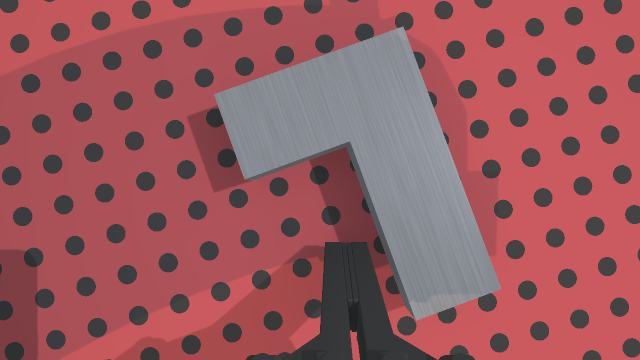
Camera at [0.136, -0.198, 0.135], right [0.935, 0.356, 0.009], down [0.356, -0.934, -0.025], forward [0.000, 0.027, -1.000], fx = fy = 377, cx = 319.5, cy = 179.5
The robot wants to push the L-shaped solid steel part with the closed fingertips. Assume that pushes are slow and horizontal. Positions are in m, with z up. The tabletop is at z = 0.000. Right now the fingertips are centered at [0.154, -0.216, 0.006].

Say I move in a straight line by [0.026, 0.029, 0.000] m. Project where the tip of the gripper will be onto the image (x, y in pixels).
[446, 204]

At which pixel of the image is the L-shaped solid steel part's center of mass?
[369, 158]

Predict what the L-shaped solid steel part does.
It slides, and turns counterclockwise by about 35° (seen from above).

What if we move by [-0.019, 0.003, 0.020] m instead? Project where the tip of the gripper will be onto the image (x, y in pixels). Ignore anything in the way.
[292, 234]
